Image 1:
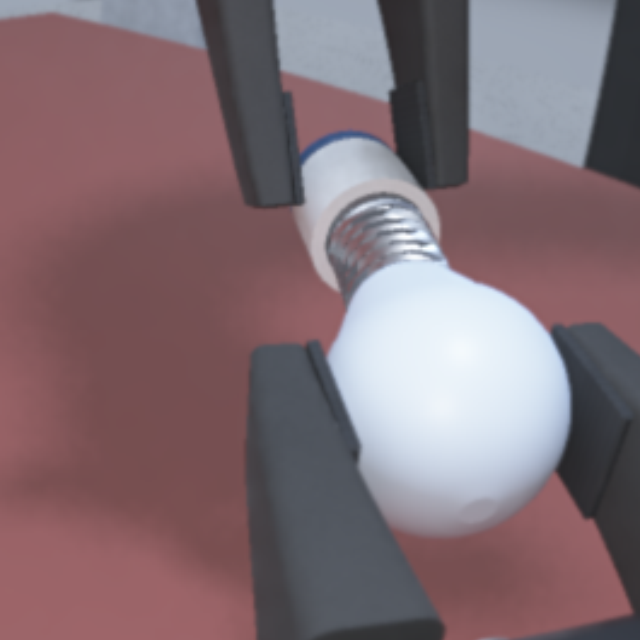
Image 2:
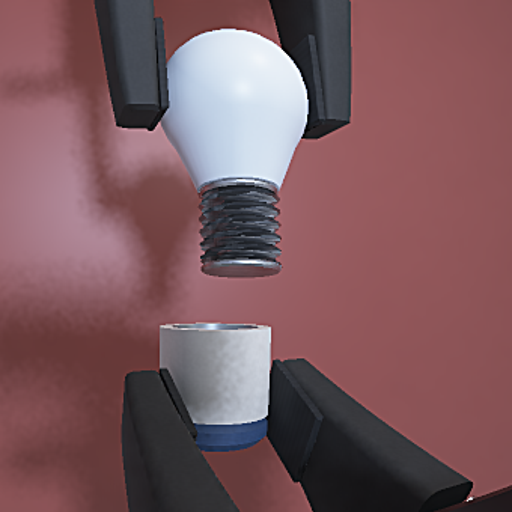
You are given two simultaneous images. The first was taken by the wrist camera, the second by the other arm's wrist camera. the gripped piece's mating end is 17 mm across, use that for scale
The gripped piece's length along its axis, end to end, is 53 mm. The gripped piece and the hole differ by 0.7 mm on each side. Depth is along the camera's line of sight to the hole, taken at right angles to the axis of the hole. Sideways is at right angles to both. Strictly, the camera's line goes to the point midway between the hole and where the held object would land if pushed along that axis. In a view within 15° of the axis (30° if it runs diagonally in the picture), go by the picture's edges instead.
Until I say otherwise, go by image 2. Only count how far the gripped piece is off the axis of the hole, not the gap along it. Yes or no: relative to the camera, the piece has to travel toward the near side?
No
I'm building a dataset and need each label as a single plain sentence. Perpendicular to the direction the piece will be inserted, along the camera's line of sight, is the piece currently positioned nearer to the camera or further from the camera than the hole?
It is positioned nearer to the camera.
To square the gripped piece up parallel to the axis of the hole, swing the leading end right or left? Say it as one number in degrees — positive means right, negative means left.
0
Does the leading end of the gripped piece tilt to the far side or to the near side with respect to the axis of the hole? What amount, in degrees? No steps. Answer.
7 degrees to the near side
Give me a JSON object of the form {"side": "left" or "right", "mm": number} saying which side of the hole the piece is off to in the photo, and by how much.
{"side": "right", "mm": 5}
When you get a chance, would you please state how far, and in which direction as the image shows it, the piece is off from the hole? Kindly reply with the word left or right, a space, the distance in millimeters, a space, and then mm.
right 5 mm
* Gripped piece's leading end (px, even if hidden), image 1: (378, 240)
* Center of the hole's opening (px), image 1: (376, 240)
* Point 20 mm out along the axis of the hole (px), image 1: (412, 302)
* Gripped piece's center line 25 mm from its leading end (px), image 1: (419, 346)
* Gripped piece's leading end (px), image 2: (241, 272)
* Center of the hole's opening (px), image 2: (215, 326)
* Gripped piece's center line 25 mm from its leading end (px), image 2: (236, 153)
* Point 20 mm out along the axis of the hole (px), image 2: (214, 230)
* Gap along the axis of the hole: 11 mm
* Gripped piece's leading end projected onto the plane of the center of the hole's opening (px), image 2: (241, 328)
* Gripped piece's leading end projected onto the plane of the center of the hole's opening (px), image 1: (360, 208)
